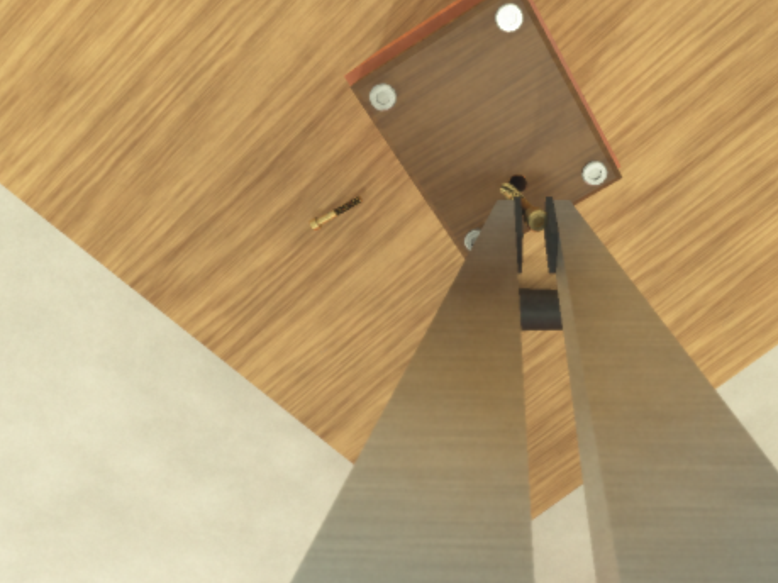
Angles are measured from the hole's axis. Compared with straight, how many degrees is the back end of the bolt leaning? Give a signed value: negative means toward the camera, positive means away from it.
+5°
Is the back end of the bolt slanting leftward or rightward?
It slants rightward.
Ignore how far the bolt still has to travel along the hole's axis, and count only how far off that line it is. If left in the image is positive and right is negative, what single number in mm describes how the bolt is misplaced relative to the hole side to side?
+3 mm
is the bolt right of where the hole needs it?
no
